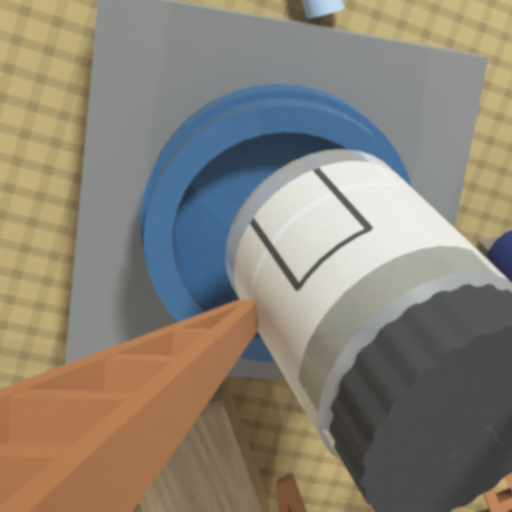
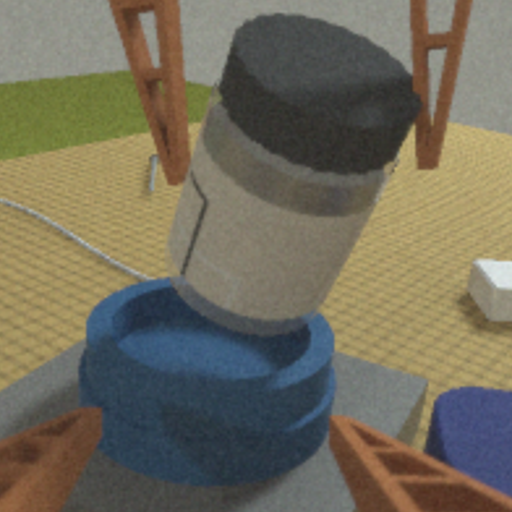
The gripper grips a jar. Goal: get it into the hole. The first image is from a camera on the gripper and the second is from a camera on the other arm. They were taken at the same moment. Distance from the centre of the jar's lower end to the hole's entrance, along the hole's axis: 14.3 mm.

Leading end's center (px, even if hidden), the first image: (318, 232)
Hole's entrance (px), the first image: (287, 239)
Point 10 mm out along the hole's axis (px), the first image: (290, 252)
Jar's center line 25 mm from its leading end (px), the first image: (367, 294)
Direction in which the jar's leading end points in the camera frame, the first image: [-0.52, -0.46, 0.72]
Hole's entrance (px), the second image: (211, 326)
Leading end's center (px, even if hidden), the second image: (244, 275)
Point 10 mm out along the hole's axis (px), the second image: (214, 293)
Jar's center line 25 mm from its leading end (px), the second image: (272, 206)
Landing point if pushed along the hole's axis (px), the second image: (239, 321)
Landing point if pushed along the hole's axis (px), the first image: (311, 214)
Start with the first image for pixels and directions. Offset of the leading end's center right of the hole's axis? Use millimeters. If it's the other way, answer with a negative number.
7.4
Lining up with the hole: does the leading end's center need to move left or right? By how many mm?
7.4 mm left
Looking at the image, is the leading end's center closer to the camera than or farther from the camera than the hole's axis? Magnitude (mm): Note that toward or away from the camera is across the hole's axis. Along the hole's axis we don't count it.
4.4 mm closer
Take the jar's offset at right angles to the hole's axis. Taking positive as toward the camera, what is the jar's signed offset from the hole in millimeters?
+4.4 mm
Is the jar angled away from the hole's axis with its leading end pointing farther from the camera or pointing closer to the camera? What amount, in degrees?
19 degrees closer
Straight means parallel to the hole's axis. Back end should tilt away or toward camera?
toward
